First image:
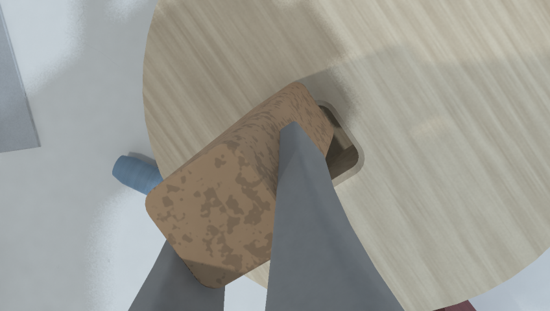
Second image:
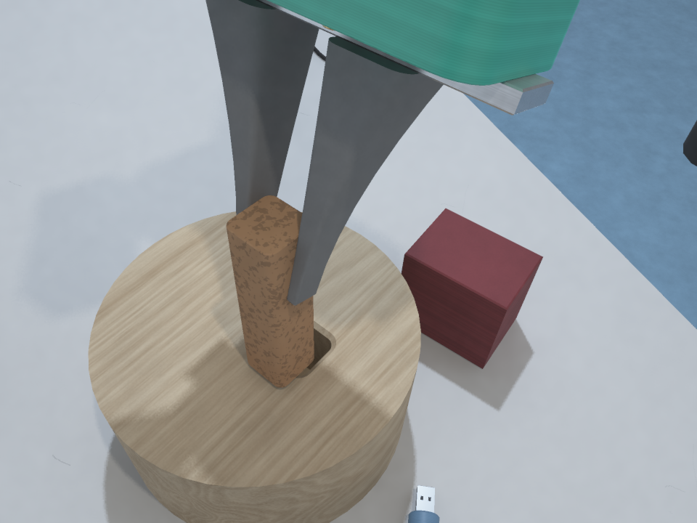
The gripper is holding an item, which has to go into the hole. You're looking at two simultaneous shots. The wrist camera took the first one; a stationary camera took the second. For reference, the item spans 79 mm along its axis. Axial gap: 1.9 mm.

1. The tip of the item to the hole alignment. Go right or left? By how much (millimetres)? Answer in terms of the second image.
Right, 7.5 mm

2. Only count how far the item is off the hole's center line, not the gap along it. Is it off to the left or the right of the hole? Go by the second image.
left

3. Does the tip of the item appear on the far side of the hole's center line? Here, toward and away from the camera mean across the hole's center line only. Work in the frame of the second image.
No

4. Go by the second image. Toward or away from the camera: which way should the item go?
Away from the camera

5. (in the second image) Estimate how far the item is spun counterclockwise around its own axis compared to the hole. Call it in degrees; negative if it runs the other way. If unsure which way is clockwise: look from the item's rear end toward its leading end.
-1

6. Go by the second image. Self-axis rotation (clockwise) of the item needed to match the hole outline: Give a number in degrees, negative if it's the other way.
-1

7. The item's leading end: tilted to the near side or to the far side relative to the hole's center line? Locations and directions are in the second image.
Near side

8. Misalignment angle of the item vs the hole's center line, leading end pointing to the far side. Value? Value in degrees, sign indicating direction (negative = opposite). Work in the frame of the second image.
-2
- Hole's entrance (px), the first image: [312, 150]
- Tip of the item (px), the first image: [290, 125]
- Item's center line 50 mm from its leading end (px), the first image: [255, 171]
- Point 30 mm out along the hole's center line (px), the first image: [295, 178]
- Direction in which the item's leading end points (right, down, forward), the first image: [0.17, -0.26, 0.95]
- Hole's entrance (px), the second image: [297, 344]
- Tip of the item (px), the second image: [281, 359]
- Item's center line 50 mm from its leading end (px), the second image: [274, 281]
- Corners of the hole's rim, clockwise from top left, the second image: [259, 346], [296, 312], [335, 341], [299, 377]
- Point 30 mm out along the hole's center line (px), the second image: [295, 302]
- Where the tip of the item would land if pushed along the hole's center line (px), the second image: [281, 361]
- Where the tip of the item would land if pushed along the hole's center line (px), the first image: [291, 123]

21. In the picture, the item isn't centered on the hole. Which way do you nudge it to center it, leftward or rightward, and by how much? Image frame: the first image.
Rightward, 6.9 mm

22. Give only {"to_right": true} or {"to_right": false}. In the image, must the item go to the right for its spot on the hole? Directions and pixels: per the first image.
{"to_right": true}

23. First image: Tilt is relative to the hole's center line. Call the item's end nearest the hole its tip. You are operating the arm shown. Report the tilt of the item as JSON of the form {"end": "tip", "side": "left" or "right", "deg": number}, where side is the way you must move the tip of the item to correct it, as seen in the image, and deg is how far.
{"end": "tip", "side": "right", "deg": 2}
